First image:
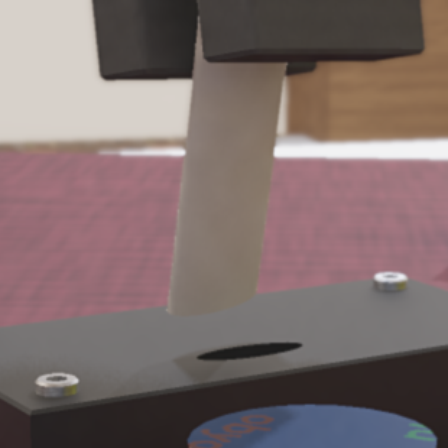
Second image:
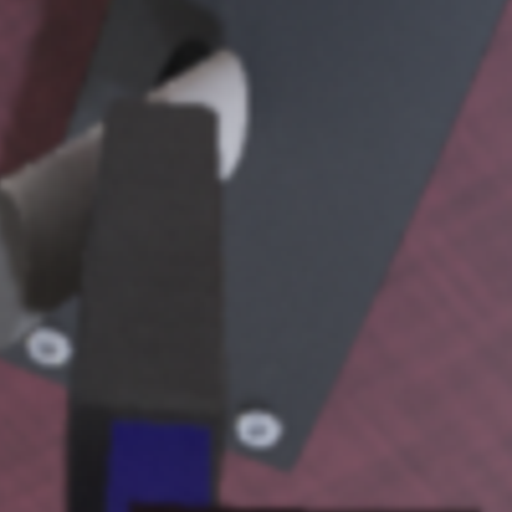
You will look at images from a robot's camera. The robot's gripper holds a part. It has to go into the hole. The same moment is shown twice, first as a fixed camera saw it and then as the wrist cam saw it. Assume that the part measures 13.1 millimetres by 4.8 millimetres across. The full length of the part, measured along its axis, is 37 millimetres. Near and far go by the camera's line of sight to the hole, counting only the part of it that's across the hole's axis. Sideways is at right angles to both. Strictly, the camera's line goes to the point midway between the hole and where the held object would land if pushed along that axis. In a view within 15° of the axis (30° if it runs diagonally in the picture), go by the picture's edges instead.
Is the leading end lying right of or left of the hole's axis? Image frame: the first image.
Left

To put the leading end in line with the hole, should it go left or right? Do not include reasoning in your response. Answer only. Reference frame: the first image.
Right

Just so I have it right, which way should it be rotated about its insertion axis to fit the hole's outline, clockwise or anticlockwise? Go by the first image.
Clockwise

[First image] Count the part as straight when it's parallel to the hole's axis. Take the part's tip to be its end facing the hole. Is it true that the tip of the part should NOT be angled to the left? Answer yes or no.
yes

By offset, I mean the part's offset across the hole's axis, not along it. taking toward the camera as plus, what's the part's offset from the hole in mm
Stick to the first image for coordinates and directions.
-3 mm

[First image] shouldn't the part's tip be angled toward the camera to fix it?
yes

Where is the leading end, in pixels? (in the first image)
(212, 300)

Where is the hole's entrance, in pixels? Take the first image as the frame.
(250, 351)

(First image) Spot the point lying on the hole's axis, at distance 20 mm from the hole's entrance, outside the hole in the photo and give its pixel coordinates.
(250, 176)

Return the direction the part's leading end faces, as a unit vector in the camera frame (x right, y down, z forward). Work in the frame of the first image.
[-0.16, 0.88, 0.44]

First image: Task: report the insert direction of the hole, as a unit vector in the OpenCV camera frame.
[-0.02, 0.97, 0.25]

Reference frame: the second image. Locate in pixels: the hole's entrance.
(178, 99)

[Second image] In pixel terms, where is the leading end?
(220, 118)

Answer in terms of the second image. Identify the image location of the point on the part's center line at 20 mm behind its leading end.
(116, 190)

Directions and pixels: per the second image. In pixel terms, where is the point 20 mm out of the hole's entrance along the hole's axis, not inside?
(127, 192)

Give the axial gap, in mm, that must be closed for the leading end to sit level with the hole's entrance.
5 mm

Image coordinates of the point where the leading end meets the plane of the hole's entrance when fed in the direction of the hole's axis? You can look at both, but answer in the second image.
(230, 96)

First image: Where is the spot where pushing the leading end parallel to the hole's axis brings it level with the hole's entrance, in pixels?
(213, 345)
